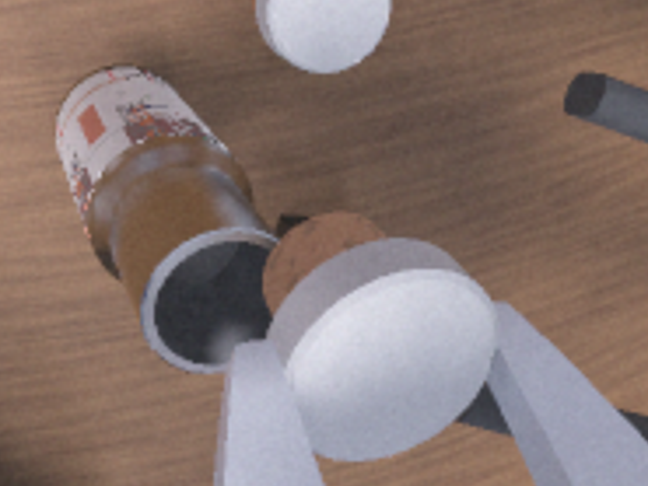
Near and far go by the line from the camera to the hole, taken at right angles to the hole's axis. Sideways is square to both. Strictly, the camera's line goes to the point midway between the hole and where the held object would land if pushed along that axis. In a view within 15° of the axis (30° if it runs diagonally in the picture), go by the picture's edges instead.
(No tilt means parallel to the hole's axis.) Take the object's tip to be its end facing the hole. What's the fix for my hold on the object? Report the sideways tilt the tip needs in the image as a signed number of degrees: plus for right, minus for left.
-4°

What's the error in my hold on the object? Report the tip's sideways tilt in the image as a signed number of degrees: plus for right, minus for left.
4°

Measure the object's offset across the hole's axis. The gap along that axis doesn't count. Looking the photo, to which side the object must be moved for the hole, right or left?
Left

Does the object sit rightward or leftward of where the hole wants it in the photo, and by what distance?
Rightward, 14.5 mm

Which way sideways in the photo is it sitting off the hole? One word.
right

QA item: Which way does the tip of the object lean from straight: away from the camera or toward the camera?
The tip leans 2° toward the camera.

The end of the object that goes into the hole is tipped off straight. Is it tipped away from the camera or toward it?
toward

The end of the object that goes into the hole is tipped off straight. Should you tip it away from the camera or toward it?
away
